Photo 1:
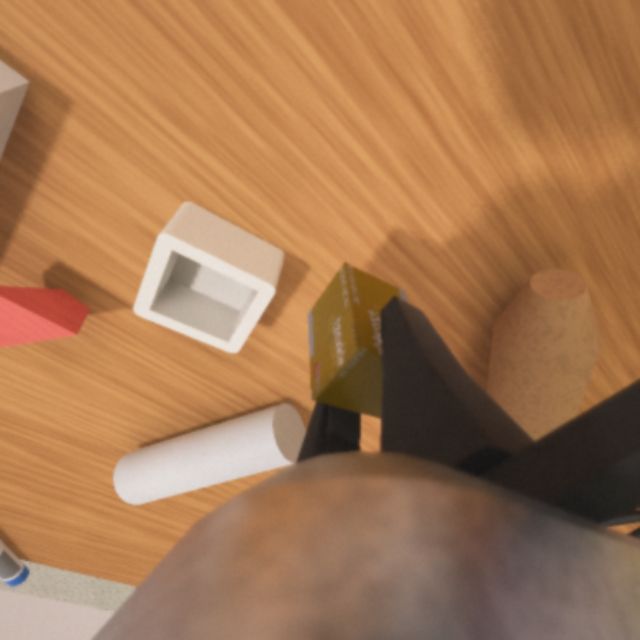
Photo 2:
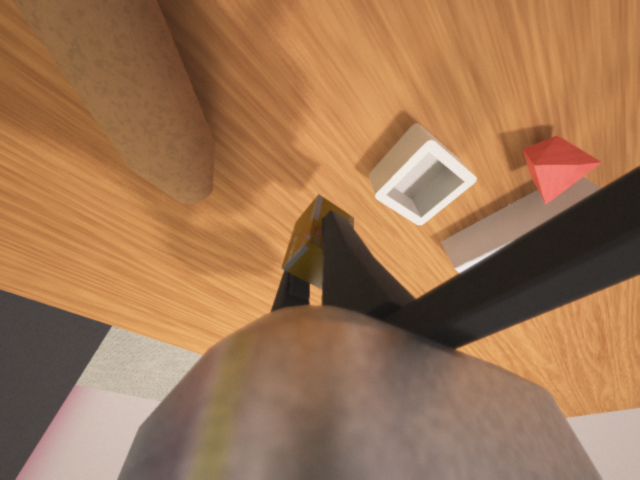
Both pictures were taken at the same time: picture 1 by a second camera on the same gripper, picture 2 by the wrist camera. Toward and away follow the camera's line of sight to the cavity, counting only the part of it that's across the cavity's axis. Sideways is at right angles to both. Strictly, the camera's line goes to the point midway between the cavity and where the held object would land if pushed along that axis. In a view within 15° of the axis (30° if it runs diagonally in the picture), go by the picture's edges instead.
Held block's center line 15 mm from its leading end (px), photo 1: [363, 344]
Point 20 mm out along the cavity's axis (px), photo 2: [442, 217]
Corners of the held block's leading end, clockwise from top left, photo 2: [319, 194], [352, 216], [328, 240], [297, 221]
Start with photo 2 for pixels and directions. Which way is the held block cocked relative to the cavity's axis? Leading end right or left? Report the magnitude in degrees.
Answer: 6° right
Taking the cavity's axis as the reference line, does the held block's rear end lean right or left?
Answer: Left
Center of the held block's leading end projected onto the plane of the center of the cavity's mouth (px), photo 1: [356, 276]
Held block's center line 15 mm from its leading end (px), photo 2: [320, 243]
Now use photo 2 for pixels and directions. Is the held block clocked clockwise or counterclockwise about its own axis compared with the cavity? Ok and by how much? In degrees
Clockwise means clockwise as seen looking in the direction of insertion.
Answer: 0°
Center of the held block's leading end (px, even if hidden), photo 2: [324, 219]
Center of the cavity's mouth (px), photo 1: [203, 300]
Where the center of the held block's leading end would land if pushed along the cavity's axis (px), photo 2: [323, 204]
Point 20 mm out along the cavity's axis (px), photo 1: [178, 351]
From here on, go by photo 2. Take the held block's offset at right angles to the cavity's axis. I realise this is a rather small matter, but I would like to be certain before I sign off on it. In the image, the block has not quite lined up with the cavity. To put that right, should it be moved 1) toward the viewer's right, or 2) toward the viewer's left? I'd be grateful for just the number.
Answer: 1
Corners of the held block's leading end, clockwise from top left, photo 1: [344, 262], [402, 290], [365, 333], [310, 312]
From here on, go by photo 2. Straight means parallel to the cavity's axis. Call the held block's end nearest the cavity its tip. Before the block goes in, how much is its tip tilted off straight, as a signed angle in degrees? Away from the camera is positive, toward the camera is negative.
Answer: +5°
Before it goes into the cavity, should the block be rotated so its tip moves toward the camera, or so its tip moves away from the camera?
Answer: It should be rotated so its tip moves toward the camera.
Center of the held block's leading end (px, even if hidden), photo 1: [355, 301]
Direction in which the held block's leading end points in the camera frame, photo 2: [0.11, -0.66, 0.75]
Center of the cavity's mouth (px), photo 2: [424, 188]
